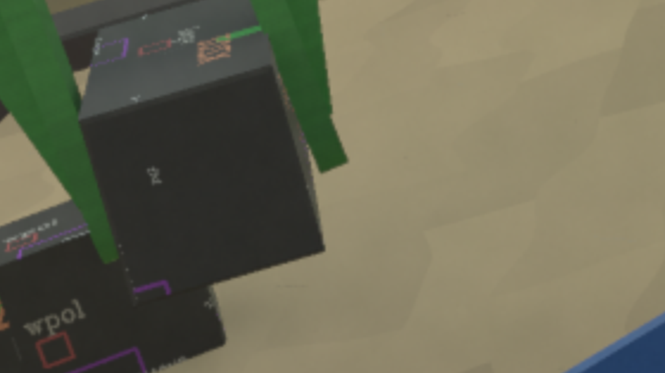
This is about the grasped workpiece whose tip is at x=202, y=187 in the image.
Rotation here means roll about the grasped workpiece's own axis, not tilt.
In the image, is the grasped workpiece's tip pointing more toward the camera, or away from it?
toward
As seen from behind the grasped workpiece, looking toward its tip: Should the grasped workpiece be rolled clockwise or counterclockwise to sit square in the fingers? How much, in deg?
clockwise, 6 deg
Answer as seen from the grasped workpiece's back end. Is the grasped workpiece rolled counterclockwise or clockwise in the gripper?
counterclockwise
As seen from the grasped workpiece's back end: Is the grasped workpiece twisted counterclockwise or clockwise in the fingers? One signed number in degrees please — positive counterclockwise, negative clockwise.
6
